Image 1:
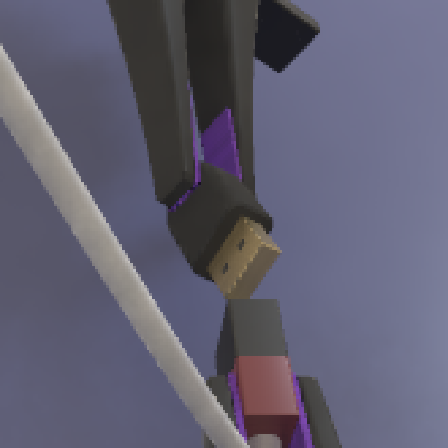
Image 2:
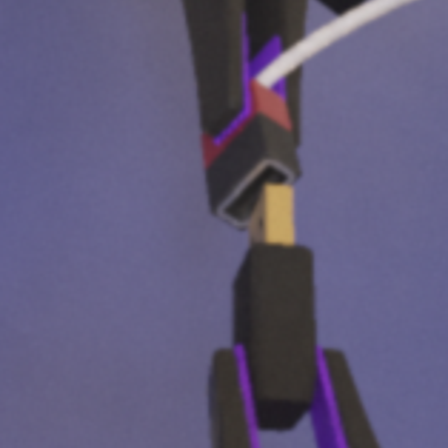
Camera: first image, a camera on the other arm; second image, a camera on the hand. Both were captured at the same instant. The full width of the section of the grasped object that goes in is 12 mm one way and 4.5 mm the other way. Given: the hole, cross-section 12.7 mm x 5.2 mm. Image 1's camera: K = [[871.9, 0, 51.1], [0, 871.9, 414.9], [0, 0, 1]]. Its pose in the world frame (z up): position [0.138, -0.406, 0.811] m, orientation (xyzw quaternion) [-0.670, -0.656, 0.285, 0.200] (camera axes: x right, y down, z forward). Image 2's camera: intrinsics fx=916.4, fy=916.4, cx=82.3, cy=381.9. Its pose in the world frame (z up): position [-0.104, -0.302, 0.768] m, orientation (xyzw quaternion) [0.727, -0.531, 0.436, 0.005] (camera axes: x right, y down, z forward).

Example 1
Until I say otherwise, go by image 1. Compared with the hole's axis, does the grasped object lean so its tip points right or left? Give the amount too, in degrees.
Right, 13°

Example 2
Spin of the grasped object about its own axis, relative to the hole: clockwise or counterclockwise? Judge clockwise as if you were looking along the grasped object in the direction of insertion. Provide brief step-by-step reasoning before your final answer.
Across its tip, its midline runs from [234, 303] to [272, 246]
Matched to the hole, that would run from [249, 305] to [256, 244]
So it's rolled about 29° counterclockwise
=> Counterclockwise

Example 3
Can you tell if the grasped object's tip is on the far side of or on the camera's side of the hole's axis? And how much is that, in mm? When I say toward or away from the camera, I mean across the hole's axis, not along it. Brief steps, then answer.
Image 1: tip at [252, 275], hole at [244, 328]
Image 2: tip at [269, 204], hole at [255, 194]
Let g be the gap along the axis, d the offset away from image 1's camera, and s the offset to the right in image 1
s ≈ 2.8 mm
In image 1 it looks 9.0 mm out along the axis: 0.75 g - 0.66 d + 0.01 s = 9.0
In image 2 it looks 2.0 mm across the axis (right is positive): -0.91 d - 0.41 s = 2.0
Solving: g = 8.9 mm, d = -3.5 mm
=> Camera's side, 3.5 mm

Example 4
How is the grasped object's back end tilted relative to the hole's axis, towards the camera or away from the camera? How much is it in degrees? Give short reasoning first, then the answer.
Tip at [252, 275]
30 mm back along its center line: [207, 209]
If it were straight, that would be at [234, 167]
The difference has a component of 29.3 px away from the camera
At about 3.88 px/mm, that's 29.3 / 3.88 = 7.6 mm
Its back end leans asin(7.6 / 30) = 15° that way, so its tip points towards the camera
=> Away, 15°

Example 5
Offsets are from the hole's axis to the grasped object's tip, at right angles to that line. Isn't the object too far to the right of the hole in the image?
Yes
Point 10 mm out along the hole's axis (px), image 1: [238, 287]
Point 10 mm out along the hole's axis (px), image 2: [261, 229]
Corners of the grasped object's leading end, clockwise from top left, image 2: [265, 183], [292, 185], [273, 225], [248, 222]
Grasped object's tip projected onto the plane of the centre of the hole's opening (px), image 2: [263, 173]
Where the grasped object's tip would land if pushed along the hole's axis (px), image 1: [259, 312]

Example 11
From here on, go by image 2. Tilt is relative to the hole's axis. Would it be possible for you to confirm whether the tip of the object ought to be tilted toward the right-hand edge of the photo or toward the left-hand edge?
It ought to be tilted toward the left-hand edge.

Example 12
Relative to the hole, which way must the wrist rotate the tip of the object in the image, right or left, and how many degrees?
Left, 8 degrees
